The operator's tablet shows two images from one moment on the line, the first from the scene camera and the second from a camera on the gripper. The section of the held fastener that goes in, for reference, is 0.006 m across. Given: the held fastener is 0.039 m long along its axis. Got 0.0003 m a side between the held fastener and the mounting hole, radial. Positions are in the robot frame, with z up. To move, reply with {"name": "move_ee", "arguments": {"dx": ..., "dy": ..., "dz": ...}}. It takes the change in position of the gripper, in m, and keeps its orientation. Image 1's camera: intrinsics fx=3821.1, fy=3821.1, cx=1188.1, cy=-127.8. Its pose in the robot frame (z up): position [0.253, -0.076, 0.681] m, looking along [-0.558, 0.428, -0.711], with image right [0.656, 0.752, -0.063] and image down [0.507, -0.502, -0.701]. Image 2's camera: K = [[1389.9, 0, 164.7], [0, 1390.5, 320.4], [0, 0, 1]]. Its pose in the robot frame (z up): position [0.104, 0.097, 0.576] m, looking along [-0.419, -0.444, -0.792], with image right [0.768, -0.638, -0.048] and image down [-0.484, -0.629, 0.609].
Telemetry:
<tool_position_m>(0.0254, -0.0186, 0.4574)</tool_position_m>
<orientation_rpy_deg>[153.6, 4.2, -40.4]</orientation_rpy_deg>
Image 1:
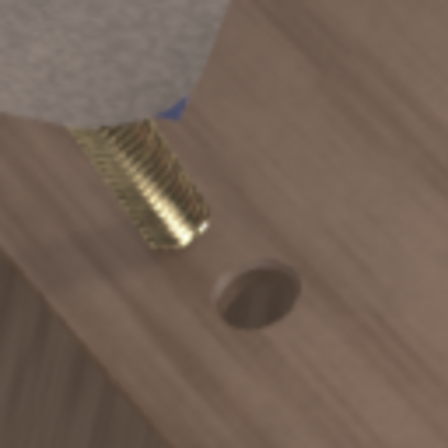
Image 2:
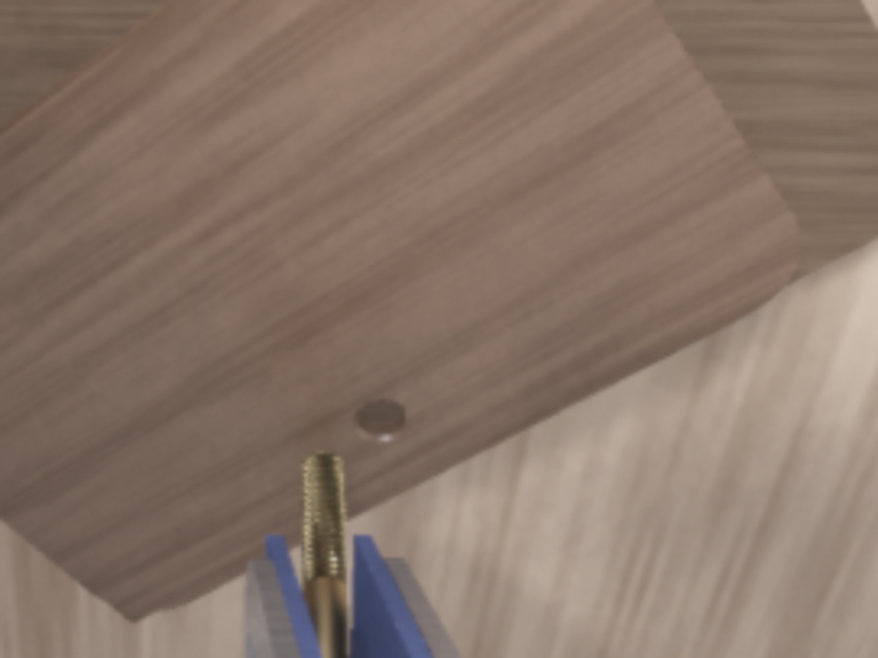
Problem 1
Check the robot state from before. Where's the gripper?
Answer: (0.0254, -0.0186, 0.4574)
